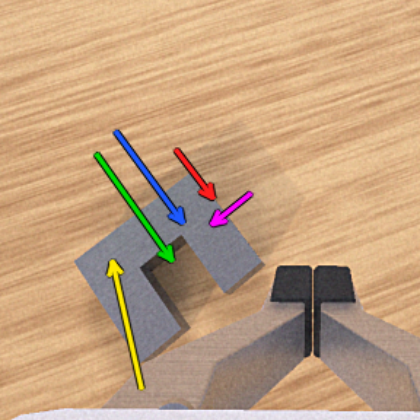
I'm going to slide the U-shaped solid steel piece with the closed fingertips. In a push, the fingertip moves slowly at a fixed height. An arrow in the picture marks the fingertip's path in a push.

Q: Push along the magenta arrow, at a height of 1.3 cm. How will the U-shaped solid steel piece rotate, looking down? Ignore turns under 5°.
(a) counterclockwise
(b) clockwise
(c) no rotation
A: c
